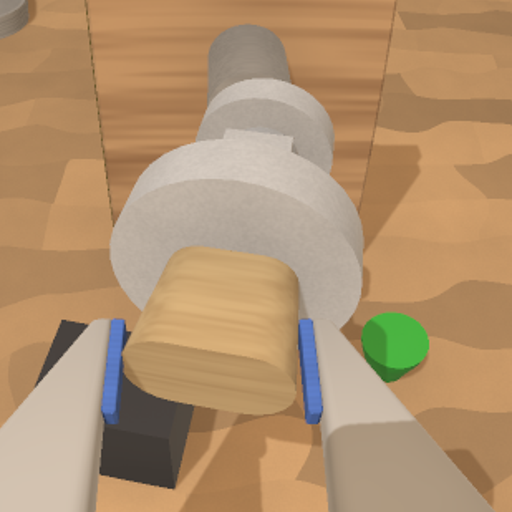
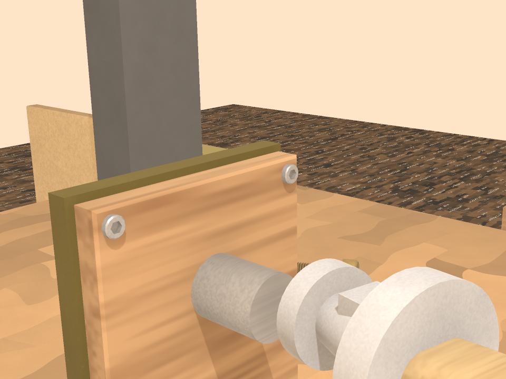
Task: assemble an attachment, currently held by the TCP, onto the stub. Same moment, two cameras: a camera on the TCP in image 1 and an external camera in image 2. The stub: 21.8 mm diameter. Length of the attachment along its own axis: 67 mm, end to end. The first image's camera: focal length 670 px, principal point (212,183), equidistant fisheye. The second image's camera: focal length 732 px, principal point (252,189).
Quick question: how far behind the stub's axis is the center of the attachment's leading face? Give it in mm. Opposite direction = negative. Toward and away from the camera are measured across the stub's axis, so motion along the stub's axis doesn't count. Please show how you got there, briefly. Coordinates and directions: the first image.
The first image: leading end at (268,134), stub at (251,110)
The second image: leading end at (318,309), stub at (275,308)
Let g be the gap along the axis, d the offset away from the first image's camera, and s the offset to the right in the first image
s ≈ 3.4 mm
In the first image it looks 5.9 mm out along the axis: 0.57 g + 0.82 d - 0.01 s = 5.9
In the second image it looks -4.3 mm across the axis (down is positive): 0.77 d - 0.64 s = -4.3
Solving: g = 14.4 mm, d = -2.8 mm
=> -2.8

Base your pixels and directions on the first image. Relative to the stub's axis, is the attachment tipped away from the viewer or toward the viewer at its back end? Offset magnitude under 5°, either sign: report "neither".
neither

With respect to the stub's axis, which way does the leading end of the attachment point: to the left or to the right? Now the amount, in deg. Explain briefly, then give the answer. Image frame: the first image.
Leading end at (268,134)
50 mm back along its center line: (226,302)
If it were straight, that would be at (285,307)
The difference has a component of 58.4 px to the left
At about 5.74 px/mm, that's 58.4 / 5.74 = 10.2 mm
Its back end leans asin(10.2 / 50) = 12° that way, so its leading end points to the right
=> 12° right
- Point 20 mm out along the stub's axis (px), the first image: (255,161)
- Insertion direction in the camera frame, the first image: [0.00, -0.66, 0.75]
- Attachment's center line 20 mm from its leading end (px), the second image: (366,334)
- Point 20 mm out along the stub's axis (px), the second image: (327,328)
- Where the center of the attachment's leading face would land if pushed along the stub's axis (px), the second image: (281,295)
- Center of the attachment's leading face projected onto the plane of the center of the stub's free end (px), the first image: (264,99)
